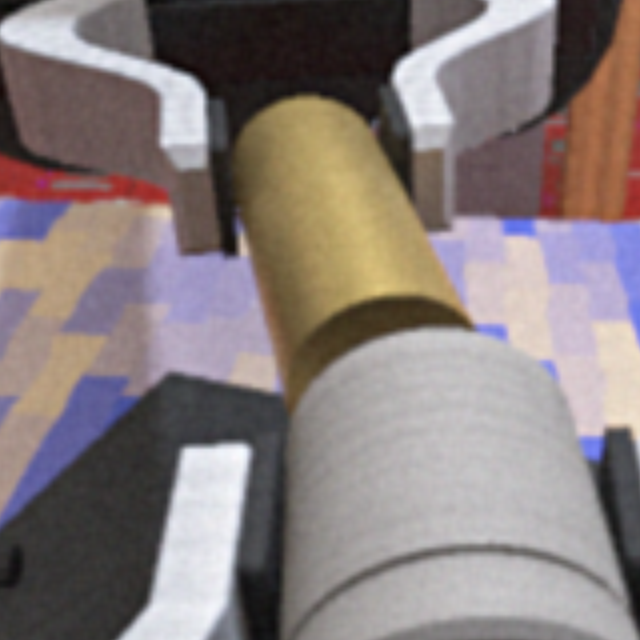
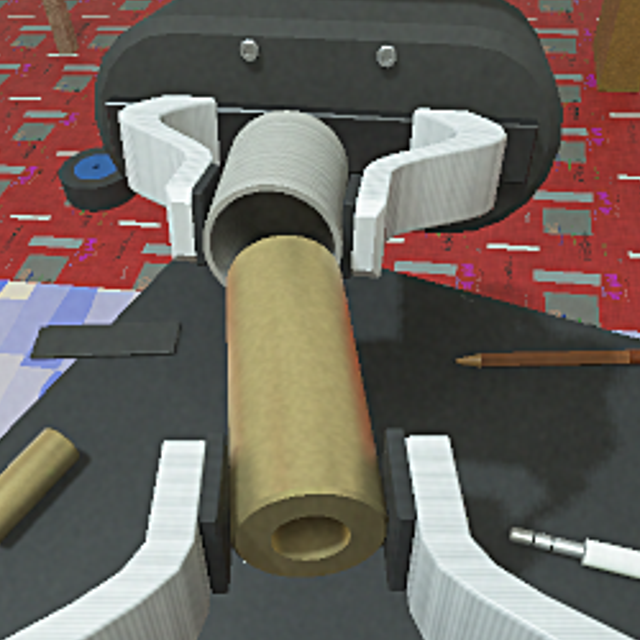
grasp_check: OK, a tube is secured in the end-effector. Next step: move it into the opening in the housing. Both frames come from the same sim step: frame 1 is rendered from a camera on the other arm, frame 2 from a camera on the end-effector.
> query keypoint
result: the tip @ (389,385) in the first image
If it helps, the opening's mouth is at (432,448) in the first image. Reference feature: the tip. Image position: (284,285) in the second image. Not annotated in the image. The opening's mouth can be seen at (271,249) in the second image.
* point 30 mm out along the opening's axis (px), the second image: (251,348)
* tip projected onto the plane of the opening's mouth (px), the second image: (289,252)
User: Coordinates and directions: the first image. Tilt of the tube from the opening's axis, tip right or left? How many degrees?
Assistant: right, 9.4°
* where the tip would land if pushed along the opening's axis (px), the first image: (395,455)
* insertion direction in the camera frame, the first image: [0.10, 0.62, -0.78]
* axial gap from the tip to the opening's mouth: 1.10 cm
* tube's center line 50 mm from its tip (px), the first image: (311,184)
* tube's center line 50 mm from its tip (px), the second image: (307,509)
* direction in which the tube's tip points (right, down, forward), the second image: [-0.07, -0.73, 0.68]
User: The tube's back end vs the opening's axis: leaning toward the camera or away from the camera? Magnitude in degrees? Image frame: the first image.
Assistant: away, 2.0°
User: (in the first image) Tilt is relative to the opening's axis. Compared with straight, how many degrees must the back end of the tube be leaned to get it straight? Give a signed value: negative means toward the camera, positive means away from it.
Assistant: -2.0°
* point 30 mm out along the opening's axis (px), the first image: (410,279)
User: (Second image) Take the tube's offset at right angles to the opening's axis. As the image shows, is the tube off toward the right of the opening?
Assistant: Yes
